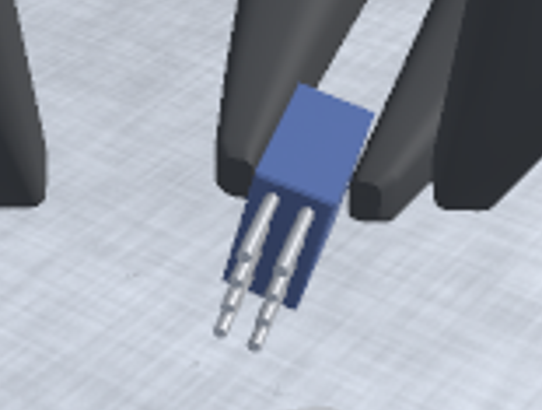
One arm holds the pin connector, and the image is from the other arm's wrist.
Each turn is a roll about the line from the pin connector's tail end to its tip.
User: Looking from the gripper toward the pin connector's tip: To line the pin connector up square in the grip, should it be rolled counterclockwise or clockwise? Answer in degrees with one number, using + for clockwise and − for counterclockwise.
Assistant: 15.2
